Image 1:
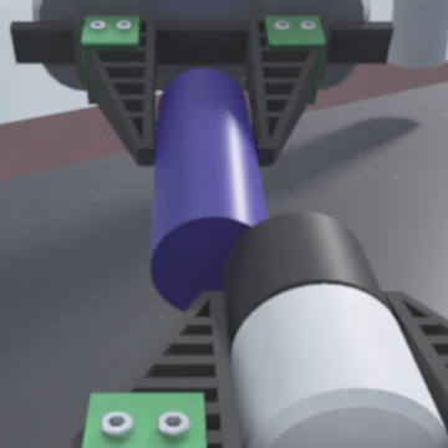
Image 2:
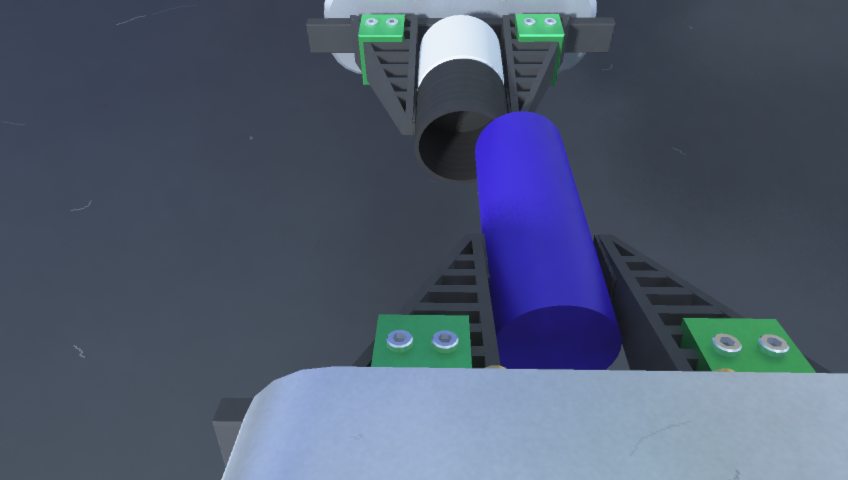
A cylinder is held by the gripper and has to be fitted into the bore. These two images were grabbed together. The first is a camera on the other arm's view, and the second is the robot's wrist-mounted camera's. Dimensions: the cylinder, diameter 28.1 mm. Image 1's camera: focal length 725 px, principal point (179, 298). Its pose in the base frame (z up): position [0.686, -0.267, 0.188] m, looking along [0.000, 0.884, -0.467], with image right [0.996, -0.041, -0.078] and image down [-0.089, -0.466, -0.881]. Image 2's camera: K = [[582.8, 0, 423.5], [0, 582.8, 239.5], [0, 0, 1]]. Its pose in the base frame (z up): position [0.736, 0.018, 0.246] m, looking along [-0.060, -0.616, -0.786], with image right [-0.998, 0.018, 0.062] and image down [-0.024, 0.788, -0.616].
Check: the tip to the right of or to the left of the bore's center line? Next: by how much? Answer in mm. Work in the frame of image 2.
18 mm right
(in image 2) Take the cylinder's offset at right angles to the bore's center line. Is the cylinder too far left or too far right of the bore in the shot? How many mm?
Right, 18 mm
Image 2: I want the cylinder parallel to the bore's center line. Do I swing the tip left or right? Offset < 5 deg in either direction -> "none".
none
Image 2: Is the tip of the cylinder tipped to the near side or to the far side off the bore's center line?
Far side
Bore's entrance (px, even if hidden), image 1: (294, 276)
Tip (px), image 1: (212, 269)
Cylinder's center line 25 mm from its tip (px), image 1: (208, 209)
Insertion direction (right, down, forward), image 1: [0.00, 0.53, -0.85]
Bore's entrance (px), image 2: (462, 147)
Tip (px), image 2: (518, 150)
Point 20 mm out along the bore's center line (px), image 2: (464, 189)
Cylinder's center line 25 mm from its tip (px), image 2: (527, 196)
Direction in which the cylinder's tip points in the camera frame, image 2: [0.02, -0.65, 0.76]
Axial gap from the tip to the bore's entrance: 2 mm
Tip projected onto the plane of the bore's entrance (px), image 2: (517, 146)
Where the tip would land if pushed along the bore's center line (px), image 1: (213, 274)
